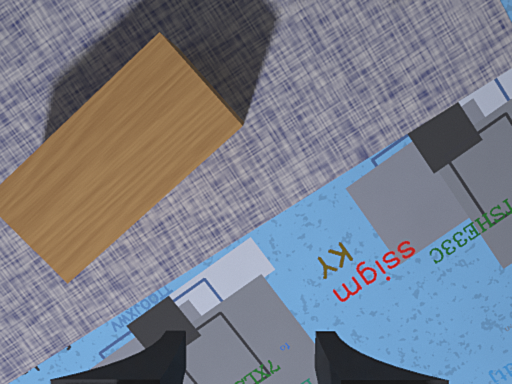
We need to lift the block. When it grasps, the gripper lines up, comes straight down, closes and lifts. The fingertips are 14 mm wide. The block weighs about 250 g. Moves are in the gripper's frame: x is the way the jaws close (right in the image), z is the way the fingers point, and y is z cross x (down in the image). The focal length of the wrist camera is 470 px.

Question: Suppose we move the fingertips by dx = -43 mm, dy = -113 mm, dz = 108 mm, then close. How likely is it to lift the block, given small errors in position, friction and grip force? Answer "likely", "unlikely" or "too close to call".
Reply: unlikely

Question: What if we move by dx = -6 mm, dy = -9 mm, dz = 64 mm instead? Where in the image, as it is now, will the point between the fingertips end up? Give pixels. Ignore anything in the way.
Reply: [239, 262]

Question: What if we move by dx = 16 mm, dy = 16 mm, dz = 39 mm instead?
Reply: [288, 338]

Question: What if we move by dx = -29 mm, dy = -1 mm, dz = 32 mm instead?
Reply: [180, 306]
